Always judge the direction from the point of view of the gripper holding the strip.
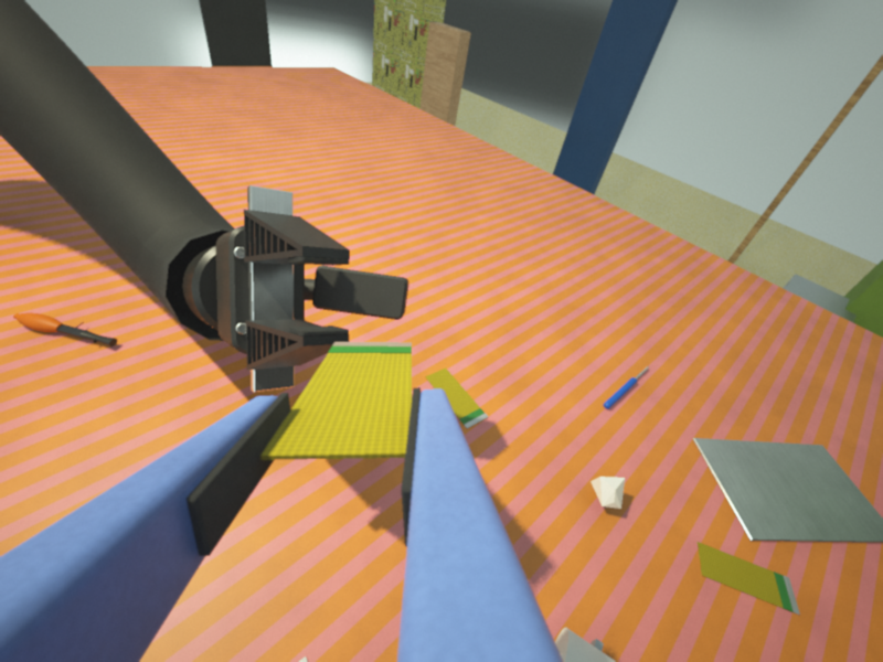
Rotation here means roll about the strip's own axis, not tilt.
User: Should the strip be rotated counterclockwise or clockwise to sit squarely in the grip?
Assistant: counterclockwise
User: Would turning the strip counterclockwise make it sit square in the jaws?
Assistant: yes
